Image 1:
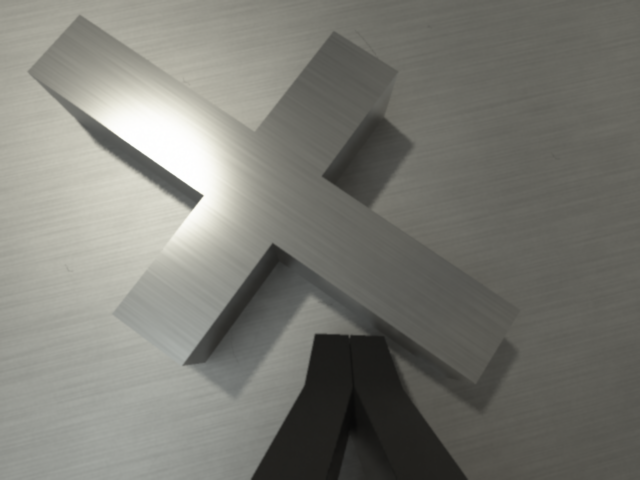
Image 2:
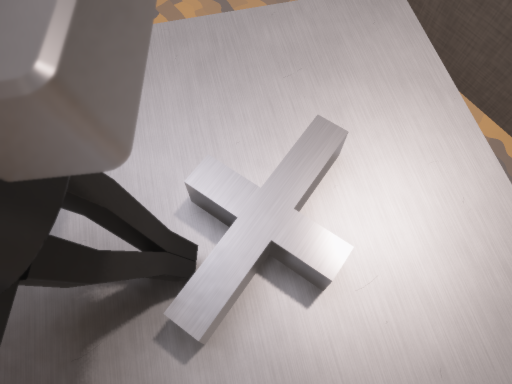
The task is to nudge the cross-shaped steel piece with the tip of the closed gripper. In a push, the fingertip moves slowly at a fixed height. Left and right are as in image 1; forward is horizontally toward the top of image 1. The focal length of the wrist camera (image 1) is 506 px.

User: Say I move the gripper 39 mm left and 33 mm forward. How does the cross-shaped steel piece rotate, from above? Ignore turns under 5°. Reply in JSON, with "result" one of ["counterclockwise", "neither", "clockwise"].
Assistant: {"result": "clockwise"}
